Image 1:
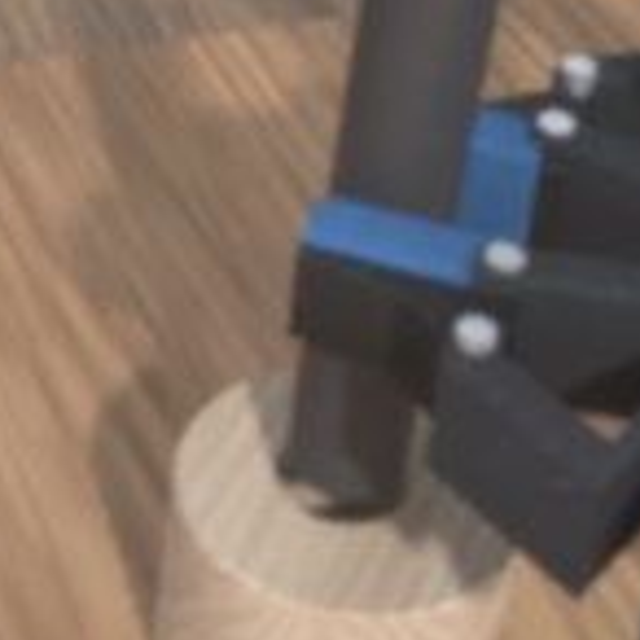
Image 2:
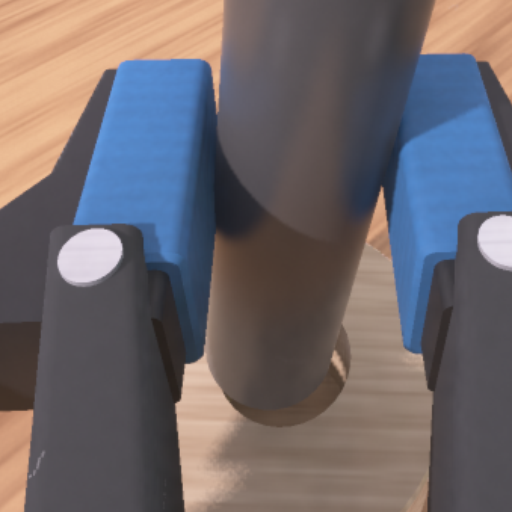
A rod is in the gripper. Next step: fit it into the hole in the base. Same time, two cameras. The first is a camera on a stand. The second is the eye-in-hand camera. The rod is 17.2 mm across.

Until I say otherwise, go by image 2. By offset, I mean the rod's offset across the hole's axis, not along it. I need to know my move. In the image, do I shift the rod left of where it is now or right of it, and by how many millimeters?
Right of it, 2 mm
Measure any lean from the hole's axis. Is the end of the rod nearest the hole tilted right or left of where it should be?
left
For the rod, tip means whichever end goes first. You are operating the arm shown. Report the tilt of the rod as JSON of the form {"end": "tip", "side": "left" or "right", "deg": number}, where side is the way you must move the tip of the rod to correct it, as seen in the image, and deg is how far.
{"end": "tip", "side": "right", "deg": 7}
